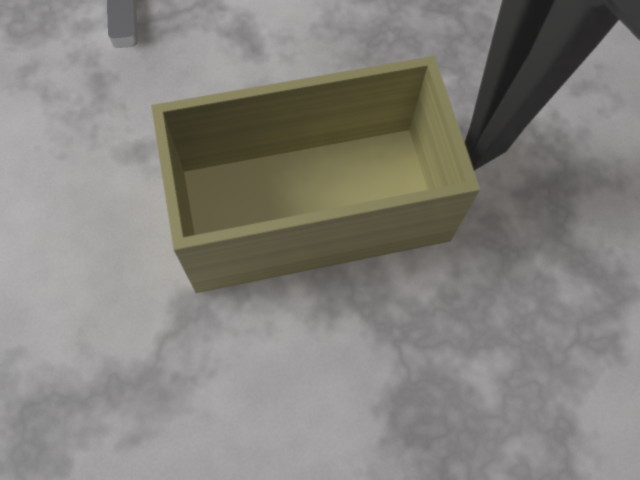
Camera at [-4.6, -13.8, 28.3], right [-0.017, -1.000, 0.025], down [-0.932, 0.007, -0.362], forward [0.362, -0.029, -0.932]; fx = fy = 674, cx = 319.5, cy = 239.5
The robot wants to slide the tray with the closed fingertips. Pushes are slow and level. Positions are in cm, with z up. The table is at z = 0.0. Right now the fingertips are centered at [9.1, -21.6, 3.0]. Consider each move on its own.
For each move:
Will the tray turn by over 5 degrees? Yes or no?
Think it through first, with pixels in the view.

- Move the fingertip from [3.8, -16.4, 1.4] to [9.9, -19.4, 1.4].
Center of mass: [311, 183]
Path: [364, 285] to [425, 156]
Looking along the push, its line passes 3.9 cm right of the center of mass.
Pushing on the right turns it counterclockwise.
Answer: Yes

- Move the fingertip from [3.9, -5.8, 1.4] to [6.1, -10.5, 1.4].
Center of mass: [311, 183]
Path: [106, 284] to [222, 232]
Looking along the push, its line passes 0.1 cm right of the center of mass.
That leaves almost no lever to turn it.
Answer: No

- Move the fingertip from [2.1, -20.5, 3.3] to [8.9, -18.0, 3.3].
Center of mass: [311, 183]
Path: [474, 309] to [400, 153]
Looking along the push, its line passes 3.8 cm right of the center of mass.
Pushing on the right turns it counterclockwise.
Answer: Yes
